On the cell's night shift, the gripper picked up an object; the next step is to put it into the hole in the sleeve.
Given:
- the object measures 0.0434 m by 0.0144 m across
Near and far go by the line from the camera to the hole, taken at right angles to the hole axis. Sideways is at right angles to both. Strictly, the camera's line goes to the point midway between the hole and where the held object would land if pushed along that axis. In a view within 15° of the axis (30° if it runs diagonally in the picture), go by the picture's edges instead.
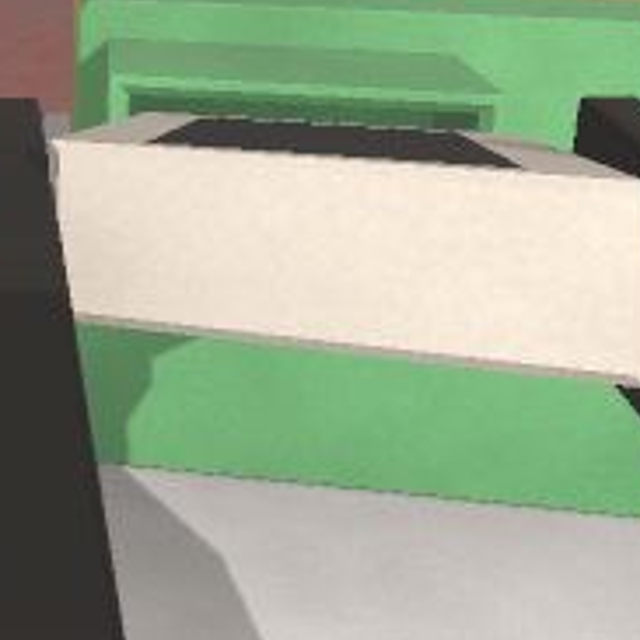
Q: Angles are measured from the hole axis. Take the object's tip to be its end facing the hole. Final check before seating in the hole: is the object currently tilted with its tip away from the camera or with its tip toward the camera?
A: It is tilted with its tip 15° away from the camera.

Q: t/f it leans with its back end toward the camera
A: true

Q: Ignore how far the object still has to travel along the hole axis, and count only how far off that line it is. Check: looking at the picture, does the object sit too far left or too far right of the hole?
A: Too far right

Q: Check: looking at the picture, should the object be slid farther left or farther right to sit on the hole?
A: Farther left

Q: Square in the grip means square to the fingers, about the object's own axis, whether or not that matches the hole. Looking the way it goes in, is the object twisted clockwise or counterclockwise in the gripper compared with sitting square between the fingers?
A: It's twisted clockwise in the gripper.

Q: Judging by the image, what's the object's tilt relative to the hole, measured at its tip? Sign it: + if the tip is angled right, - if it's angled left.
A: 3°

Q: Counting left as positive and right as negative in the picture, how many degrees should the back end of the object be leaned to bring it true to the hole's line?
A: -3°

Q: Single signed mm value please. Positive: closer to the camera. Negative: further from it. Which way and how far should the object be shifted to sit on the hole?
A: -2.0

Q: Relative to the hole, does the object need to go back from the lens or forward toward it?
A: Back from the lens, 2.0 mm.

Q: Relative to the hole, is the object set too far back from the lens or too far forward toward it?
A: Too far forward toward the lens, 2.0 mm.
